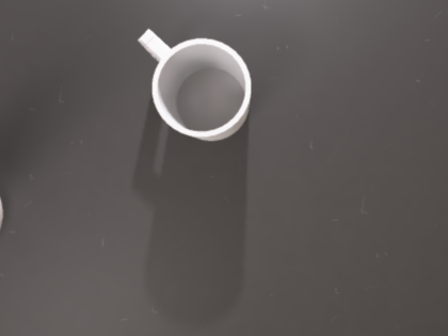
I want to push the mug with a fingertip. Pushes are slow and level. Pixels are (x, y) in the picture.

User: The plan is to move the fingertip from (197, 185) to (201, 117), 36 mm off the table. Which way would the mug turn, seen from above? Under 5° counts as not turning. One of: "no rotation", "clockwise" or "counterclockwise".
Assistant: no rotation
